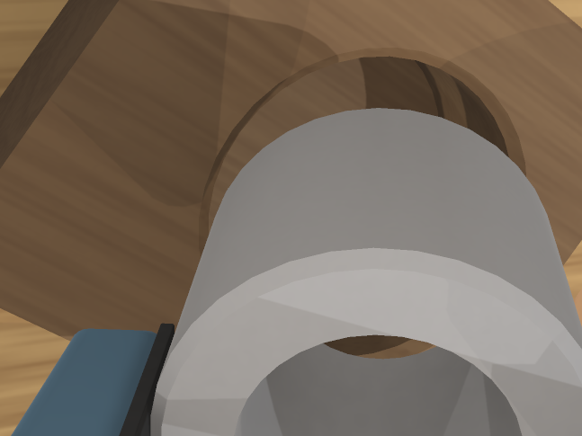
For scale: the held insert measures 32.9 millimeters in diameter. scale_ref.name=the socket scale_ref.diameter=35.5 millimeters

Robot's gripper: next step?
Swing the held insert's rear end 21 degrees right and 5 degrees up in the image, pivoting on its leading end. Move the held insert 4.1 mm right and 1.1 mm down in the image. Then guide it straight in.
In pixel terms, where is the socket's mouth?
(371, 216)
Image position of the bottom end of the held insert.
(381, 268)
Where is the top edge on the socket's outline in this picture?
(372, 60)
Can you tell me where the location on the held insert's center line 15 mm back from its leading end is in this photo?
(379, 365)
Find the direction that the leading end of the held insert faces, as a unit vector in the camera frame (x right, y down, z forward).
[0.02, -0.36, 0.93]
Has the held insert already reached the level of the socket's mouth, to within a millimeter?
no
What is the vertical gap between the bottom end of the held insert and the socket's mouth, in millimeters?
14.0 mm
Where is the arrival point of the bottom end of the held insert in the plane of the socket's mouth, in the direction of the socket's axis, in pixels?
(336, 212)
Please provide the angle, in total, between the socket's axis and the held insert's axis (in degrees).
21 degrees
